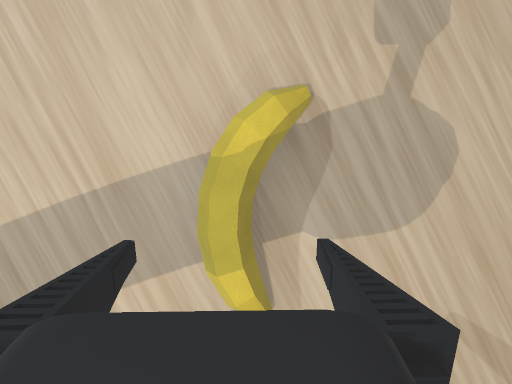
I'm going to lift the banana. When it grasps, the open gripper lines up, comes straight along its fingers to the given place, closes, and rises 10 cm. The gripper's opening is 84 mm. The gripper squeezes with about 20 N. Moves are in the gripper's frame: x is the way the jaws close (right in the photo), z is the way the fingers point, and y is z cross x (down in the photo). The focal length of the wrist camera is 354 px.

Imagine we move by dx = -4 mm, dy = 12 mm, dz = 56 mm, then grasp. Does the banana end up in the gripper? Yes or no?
Yes

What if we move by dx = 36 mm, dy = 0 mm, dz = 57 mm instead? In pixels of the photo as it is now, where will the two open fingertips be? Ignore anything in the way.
(222, 207) and (357, 206)

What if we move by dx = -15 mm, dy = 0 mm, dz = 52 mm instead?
(137, 210) and (276, 209)

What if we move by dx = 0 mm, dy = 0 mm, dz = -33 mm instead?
(109, 291) and (332, 288)

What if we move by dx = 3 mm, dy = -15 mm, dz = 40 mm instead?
(160, 194) and (310, 193)
